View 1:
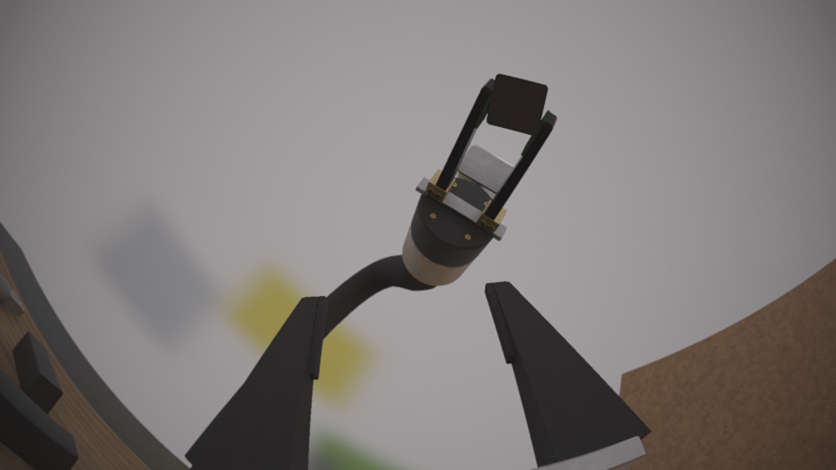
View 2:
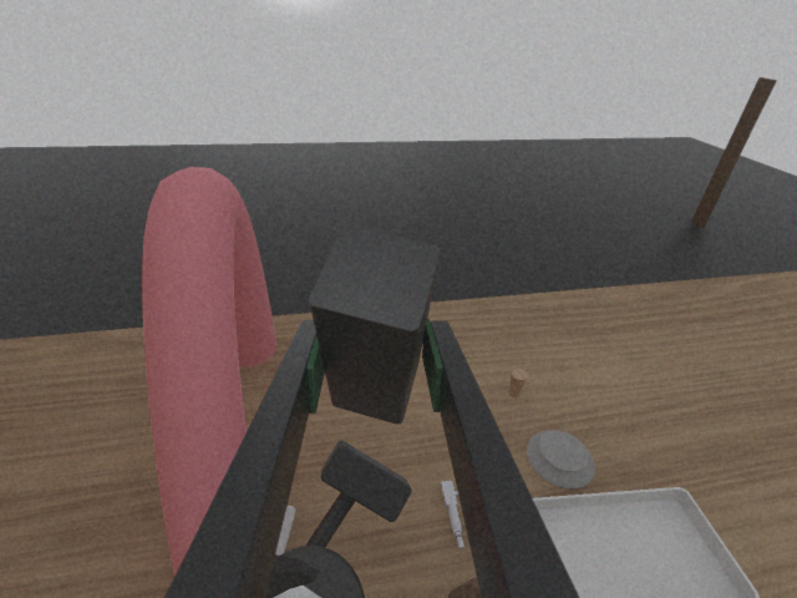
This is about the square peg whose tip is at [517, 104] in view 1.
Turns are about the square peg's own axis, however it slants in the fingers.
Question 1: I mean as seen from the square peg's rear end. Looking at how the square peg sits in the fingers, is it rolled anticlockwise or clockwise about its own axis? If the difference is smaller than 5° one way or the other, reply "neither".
clockwise

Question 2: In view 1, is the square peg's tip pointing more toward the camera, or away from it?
toward

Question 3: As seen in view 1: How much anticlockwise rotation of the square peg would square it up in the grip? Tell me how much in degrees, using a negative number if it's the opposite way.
-17
